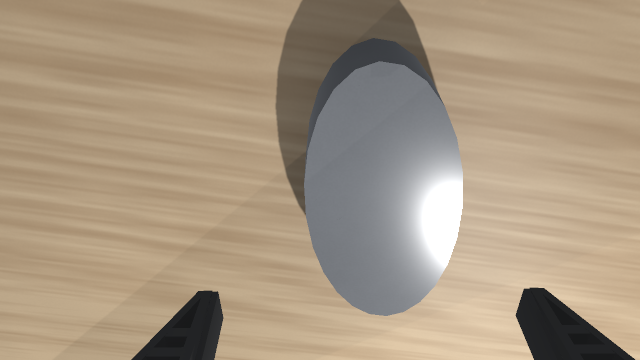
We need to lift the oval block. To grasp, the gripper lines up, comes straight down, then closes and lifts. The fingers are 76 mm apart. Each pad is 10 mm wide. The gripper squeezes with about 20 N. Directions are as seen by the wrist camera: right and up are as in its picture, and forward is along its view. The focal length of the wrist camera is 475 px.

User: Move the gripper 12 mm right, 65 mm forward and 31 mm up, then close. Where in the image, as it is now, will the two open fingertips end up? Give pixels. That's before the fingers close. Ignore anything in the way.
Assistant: (285, 182) and (479, 179)

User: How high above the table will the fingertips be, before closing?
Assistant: 6 mm

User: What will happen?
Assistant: It's held firmly, and lifts cleanly.

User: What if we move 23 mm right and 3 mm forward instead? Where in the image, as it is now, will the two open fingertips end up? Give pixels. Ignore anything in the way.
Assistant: (312, 301) and (604, 298)

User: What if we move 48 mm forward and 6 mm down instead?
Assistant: (249, 285) and (462, 283)

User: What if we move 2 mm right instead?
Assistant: (230, 304) and (527, 301)

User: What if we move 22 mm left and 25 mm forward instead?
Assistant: (165, 283) and (412, 281)

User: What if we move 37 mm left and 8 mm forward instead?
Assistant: (90, 296) and (368, 294)

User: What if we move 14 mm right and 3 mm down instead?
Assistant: (276, 317) and (574, 314)

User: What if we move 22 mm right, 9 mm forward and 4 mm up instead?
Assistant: (307, 281) and (584, 279)

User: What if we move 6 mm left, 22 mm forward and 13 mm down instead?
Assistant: (216, 326) and (468, 324)
